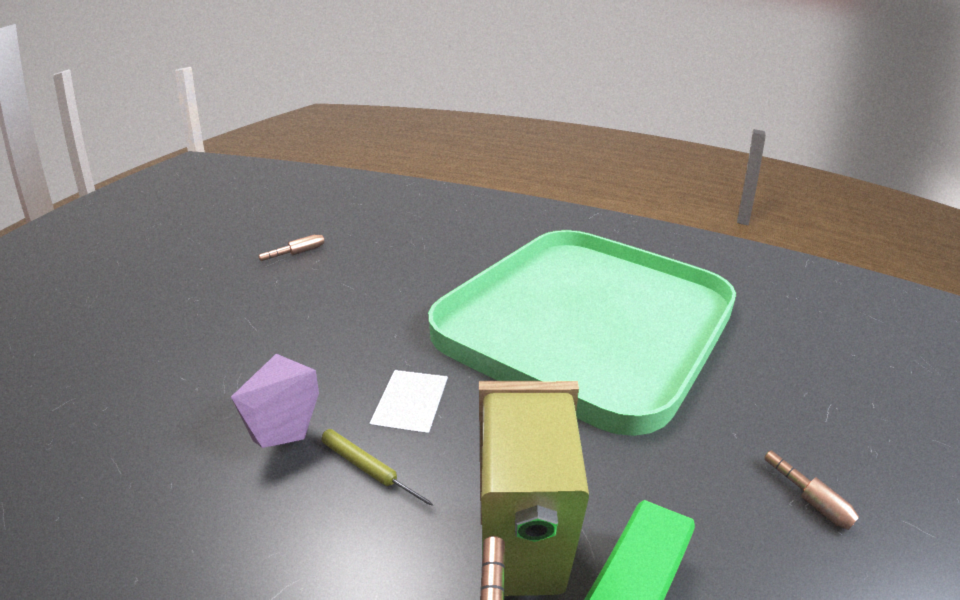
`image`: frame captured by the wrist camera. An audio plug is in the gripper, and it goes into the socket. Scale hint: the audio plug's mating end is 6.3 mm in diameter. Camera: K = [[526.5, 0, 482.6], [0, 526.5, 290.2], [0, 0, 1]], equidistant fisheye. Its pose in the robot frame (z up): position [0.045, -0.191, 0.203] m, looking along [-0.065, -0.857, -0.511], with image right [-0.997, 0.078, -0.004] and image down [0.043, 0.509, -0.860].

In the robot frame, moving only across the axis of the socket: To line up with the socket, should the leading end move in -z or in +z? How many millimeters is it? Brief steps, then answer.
Move right ≈ 12.6 mm, along [-0.99, 0.09, 0.06]
Move away from the camera ≈ 1.3 mm, along [-0.06, 0.01, -1.00]
z: 12.6 × 0.06 + 1.3 × -1.0 = -0.5 mm
Answer: -z, 0.5 mm
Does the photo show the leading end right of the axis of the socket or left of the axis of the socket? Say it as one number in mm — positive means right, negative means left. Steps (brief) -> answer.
Leading end at (494, 539), socket at (536, 530)
Gap along the axis ≈ 3.6 mm
Pushed straight in, it lands at (494, 529)
Its miss has a component of 42.2 px left
Scale that way ≈ 3.37 px/mm
Offset = 42.2 / 3.37 = 12.5 mm
Answer: -12.5
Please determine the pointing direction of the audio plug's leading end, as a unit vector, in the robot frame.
[-0.12, -0.99, 0.04]
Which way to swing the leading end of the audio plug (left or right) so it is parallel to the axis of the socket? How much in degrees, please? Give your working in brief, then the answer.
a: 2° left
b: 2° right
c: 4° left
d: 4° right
Leading end at (494, 539)
10 mm back along its center line: (493, 569)
If it were straight, that would be at (494, 568)
The difference has a component of 1.1 px left
At about 3.56 px/mm, that's 1.1 / 3.56 = 0.3 mm
Its tail end leans asin(0.3 / 10) = 2° that way, so its leading end points right
Answer: a
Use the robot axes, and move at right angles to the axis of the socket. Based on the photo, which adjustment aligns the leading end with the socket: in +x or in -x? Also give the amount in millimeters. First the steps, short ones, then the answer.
Move right ≈ 12.6 mm, along [-0.99, 0.09, 0.06]
Move away from the camera ≈ 1.3 mm, along [-0.06, 0.01, -1.00]
x: 12.6 × -0.99 + 1.3 × -0.06 = -12.6 mm
Answer: -x, 12.6 mm
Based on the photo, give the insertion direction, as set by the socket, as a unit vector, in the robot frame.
[-0.09, -1.00, 0.00]
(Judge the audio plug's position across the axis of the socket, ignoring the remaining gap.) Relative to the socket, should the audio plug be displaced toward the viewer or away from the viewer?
Away from the viewer
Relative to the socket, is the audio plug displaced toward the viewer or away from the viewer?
Toward the viewer
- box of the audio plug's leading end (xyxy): [486, 536, 501, 543]
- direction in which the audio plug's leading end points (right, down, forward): [0.04, -0.54, 0.84]
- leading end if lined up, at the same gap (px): (537, 540)
